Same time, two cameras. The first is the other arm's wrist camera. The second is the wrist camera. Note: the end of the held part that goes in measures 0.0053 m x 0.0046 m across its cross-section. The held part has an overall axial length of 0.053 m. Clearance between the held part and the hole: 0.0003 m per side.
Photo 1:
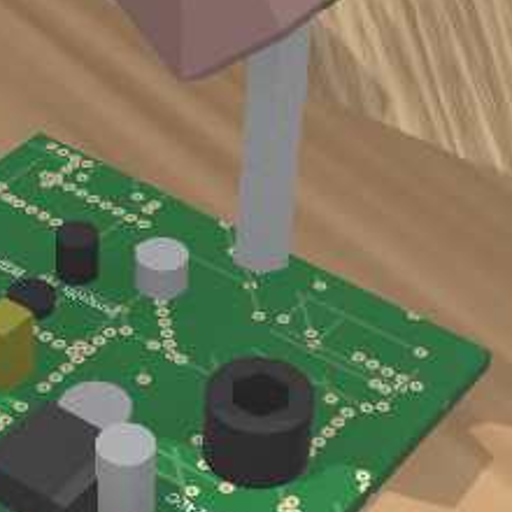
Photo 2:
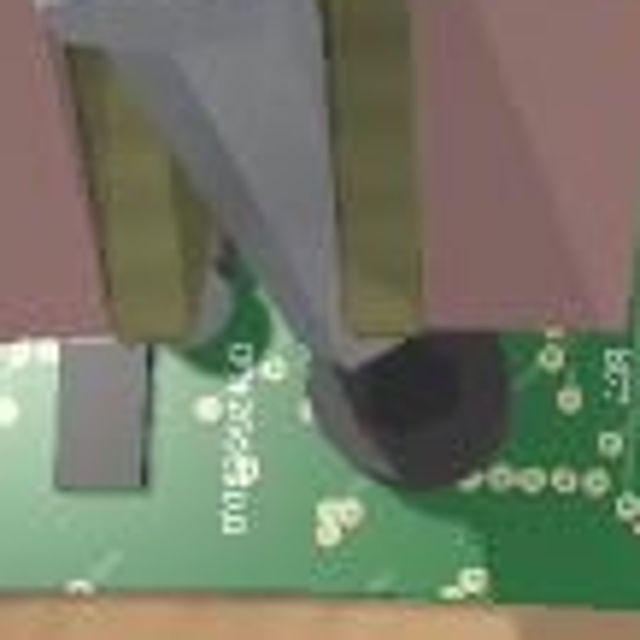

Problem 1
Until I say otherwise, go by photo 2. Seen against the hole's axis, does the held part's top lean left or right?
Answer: right

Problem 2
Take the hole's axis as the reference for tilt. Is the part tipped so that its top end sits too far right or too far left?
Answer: right

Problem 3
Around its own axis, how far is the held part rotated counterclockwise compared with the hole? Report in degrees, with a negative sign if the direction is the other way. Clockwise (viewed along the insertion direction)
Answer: 2

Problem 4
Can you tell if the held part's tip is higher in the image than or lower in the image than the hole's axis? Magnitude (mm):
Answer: higher, 0.7 mm
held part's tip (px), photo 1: (260, 258)
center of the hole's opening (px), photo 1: (260, 394)
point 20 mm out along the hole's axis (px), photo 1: (275, 223)
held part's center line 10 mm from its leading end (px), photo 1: (269, 161)
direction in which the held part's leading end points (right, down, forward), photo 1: [-0.08, 0.76, 0.64]
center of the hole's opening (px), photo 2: (406, 381)
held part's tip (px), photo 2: (351, 314)
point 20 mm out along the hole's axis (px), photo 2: (362, 314)
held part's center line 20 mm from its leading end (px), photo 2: (302, 211)
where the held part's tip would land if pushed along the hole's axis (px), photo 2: (389, 369)
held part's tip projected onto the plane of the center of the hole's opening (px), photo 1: (249, 396)
